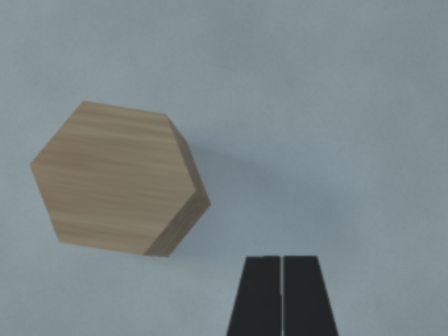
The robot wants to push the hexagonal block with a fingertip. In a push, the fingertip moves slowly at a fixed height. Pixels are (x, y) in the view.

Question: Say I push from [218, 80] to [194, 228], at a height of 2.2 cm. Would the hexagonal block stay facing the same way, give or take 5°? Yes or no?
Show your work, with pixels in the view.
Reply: In the view, it goes mostly down.
The center of mass is at [129, 186]. Projected to the push's height, it's at [124, 183].
The push's line passes right of the center of mass.
Pushing down, right of the center of mass, turns it clockwise.
Answer: No
